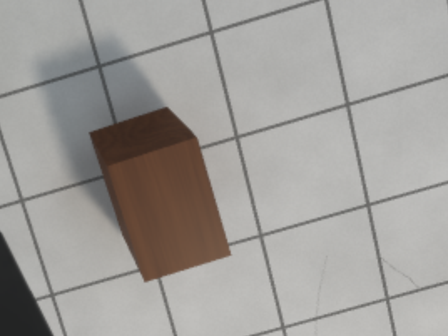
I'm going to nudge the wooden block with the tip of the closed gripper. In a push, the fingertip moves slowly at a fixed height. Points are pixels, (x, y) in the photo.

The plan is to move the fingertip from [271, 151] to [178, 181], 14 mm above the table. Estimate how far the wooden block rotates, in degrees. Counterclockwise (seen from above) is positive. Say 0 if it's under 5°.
0
